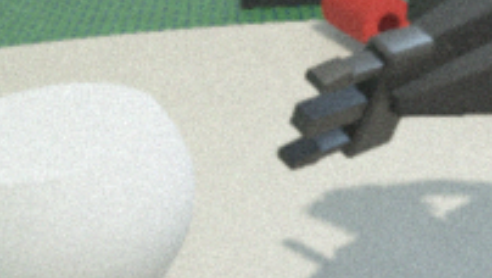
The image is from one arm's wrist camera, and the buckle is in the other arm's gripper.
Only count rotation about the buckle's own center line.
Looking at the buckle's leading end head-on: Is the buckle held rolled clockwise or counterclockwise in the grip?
clockwise
